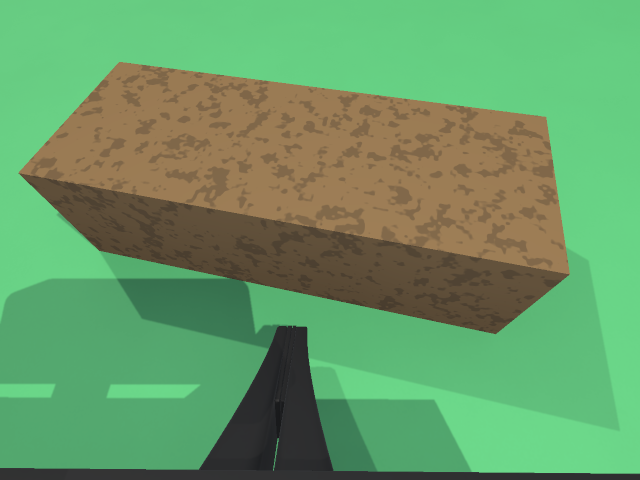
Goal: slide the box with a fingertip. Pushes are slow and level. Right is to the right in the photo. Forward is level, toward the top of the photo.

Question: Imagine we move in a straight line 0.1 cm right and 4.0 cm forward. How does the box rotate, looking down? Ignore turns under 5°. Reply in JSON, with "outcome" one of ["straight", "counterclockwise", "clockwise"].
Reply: {"outcome": "straight"}

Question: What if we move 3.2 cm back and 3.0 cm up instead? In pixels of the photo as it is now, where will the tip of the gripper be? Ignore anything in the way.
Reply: (271, 472)
